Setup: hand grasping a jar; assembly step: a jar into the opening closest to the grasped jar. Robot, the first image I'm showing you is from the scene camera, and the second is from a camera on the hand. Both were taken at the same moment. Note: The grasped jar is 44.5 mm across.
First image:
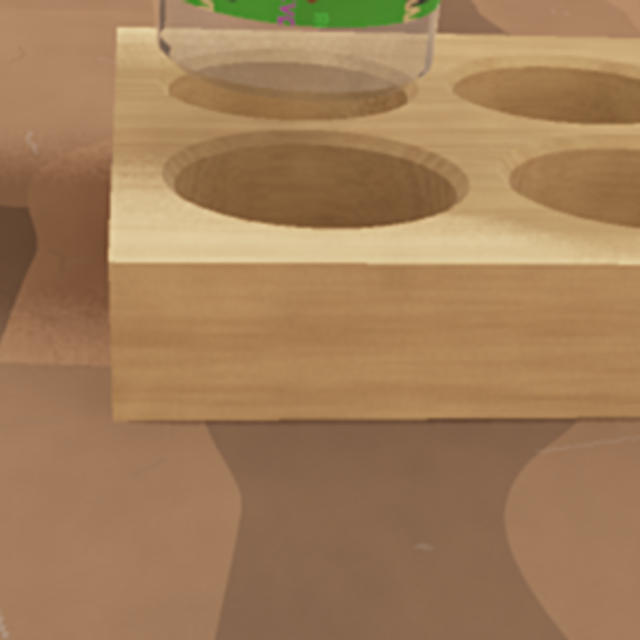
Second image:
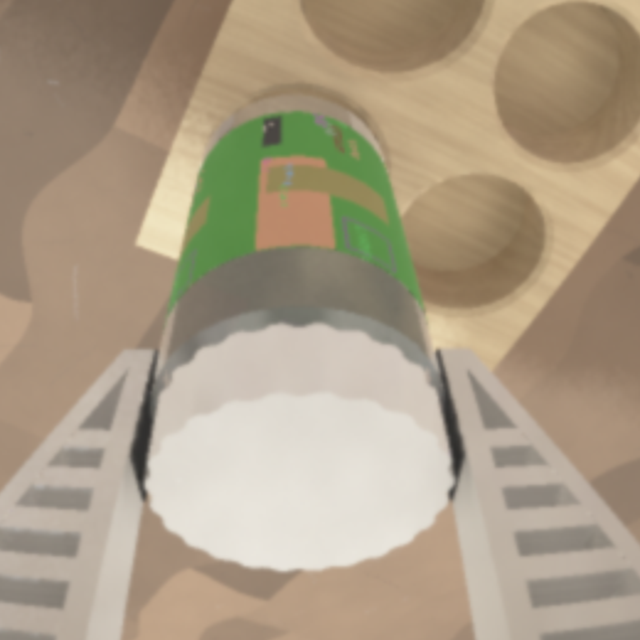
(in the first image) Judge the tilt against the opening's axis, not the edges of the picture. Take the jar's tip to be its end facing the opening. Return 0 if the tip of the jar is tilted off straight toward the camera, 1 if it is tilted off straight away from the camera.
1
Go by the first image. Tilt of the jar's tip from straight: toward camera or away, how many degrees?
Away, 2°
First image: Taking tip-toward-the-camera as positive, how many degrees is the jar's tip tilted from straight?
-2 degrees
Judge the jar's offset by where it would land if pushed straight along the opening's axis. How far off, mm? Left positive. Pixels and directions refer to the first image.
4 mm
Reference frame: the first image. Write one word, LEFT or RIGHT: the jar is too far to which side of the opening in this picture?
LEFT
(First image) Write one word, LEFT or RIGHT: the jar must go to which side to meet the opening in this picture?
RIGHT
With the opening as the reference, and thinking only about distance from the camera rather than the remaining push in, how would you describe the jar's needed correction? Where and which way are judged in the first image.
Closer to the camera
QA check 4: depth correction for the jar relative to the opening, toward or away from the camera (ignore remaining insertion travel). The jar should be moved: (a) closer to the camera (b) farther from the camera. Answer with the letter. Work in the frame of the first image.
a
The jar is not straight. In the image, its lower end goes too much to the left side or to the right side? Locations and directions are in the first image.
left
